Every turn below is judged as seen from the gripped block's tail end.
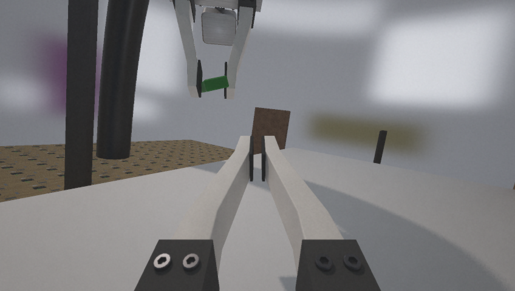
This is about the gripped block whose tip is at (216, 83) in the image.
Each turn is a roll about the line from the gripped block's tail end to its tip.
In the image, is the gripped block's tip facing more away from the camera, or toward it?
toward

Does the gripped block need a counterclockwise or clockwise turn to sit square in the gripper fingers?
counterclockwise
